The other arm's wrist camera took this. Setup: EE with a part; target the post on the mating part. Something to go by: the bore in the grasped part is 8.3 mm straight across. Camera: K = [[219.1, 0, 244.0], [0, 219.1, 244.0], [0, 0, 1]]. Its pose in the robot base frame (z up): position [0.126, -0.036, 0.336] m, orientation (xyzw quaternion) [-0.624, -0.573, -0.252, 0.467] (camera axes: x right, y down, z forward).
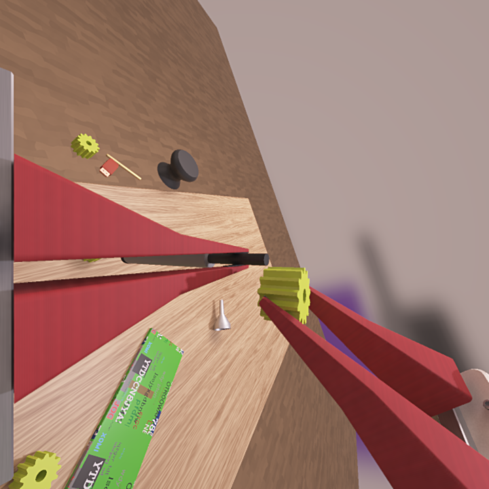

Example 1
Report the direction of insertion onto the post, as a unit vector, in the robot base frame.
[-0.29, 0.03, -0.96]
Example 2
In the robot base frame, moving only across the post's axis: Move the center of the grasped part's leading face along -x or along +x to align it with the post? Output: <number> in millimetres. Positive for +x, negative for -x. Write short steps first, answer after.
Move toward the bottom of the picture ≈ -20.2 mm, along [0.96, -0.06, -0.29]
Move to the far side ≈ 3.6 mm, along [0.06, 1.00, 0.01]
x: -20.2 × 0.96 + 3.6 × 0.06 = -19.2 mm
Answer: -19.2
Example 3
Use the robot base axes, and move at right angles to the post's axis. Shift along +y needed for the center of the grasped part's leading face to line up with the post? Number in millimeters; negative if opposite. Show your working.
Move toward the bottom of the picture ≈ -20.2 mm, along [0.96, -0.06, -0.29]
Move to the far side ≈ 3.6 mm, along [0.06, 1.00, 0.01]
y: -20.2 × -0.06 + 3.6 × 1.0 = 4.8 mm
Answer: 4.8
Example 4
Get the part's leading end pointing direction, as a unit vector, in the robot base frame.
[-0.27, -0.02, -0.96]
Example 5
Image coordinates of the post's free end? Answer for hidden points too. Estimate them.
(266, 259)
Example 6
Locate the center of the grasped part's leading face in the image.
(267, 292)
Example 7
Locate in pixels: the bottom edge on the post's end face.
(266, 266)
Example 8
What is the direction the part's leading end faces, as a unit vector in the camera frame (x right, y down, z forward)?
[-0.89, 0.02, 0.46]
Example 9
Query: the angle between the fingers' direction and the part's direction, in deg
42°
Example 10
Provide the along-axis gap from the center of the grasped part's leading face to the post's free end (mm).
3.5 mm
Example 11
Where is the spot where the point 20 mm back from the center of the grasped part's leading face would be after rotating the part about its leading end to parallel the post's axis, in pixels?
(300, 296)
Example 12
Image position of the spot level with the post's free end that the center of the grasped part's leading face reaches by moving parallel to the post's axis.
(262, 292)
